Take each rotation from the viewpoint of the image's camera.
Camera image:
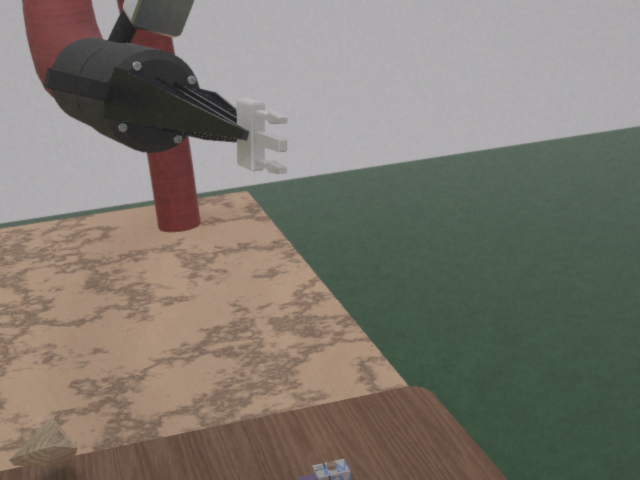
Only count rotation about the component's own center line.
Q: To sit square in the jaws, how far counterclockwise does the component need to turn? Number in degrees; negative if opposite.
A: -16
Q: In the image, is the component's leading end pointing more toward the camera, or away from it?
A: toward
